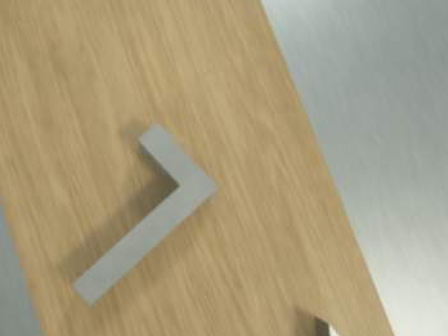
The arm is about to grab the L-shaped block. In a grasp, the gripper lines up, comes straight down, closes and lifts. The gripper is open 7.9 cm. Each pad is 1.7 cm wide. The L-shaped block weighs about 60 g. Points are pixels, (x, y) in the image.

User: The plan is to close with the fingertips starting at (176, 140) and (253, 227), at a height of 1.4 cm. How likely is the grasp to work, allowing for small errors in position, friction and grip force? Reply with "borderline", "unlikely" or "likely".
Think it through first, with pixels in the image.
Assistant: Way in: a finger hits the L-shaped block at (173, 139).
Answer: unlikely
